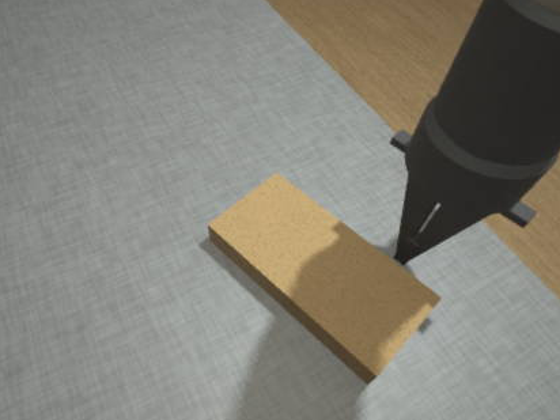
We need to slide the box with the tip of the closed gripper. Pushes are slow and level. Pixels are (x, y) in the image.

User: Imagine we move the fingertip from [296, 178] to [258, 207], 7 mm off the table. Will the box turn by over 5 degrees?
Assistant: Yes.
